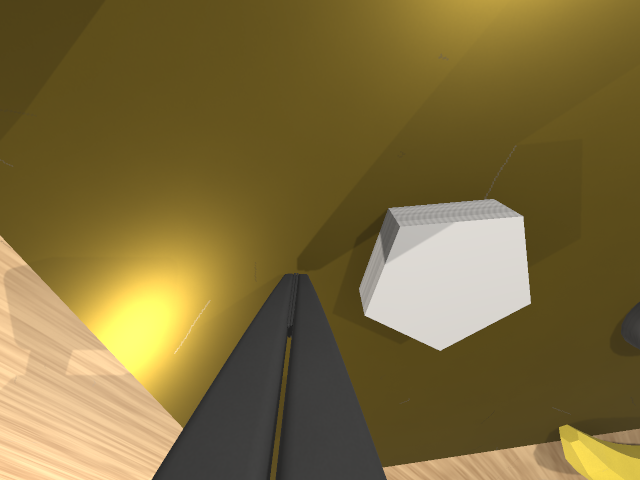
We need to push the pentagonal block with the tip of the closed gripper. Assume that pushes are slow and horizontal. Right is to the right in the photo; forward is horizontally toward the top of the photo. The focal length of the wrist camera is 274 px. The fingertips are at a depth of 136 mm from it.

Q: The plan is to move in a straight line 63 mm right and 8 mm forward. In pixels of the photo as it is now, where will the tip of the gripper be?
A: (427, 264)

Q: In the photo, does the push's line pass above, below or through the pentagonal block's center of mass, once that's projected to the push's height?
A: Through it

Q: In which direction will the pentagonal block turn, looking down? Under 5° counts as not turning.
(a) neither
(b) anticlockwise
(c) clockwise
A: a

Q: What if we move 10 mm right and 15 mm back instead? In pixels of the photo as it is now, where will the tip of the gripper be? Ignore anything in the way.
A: (316, 302)

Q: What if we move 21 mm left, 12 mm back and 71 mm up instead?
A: (205, 458)

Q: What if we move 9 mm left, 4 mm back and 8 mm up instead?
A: (276, 295)

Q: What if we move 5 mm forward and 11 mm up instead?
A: (294, 283)
